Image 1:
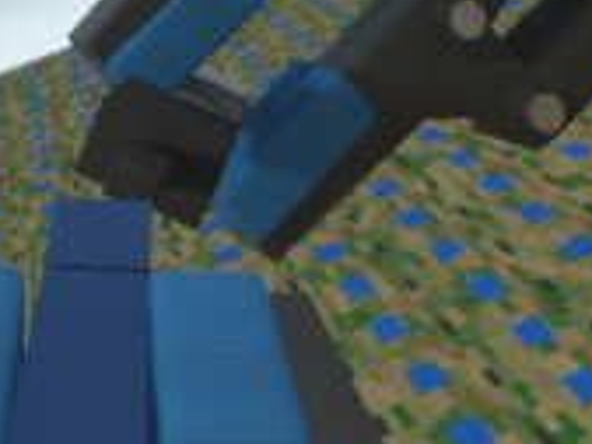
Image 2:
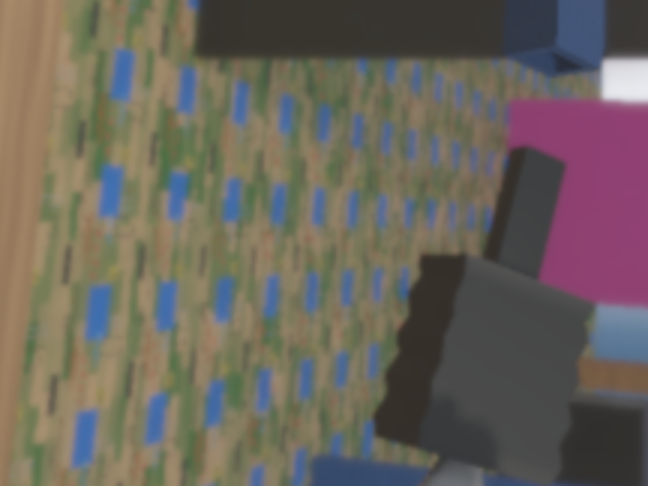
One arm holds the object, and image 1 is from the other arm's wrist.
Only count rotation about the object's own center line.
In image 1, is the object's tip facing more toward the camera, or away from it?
Toward
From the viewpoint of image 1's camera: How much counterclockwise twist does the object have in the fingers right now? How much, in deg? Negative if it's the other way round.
29
